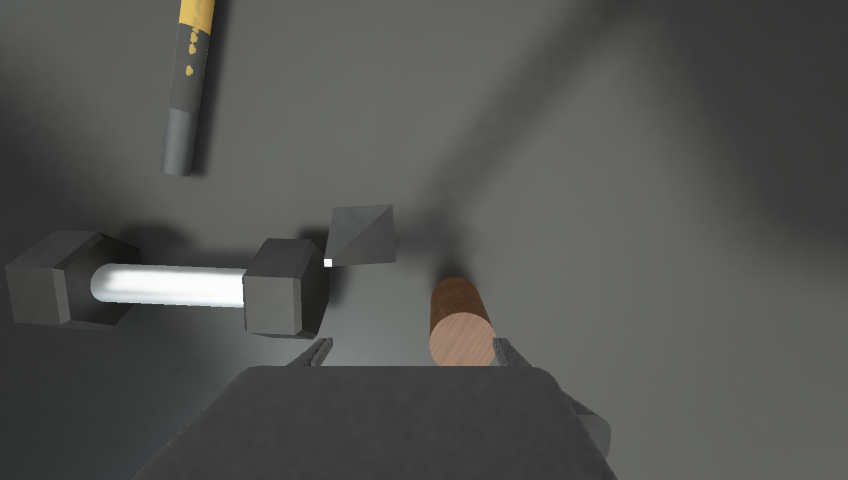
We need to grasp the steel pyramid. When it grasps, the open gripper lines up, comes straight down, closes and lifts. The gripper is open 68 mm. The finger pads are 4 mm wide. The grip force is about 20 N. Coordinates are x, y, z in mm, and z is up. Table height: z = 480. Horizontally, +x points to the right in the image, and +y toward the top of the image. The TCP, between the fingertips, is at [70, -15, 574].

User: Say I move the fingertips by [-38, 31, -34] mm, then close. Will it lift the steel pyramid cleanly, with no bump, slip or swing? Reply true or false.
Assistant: true

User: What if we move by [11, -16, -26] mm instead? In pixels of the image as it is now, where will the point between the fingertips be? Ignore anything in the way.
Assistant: [437, 347]

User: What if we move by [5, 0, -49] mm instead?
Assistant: [426, 302]
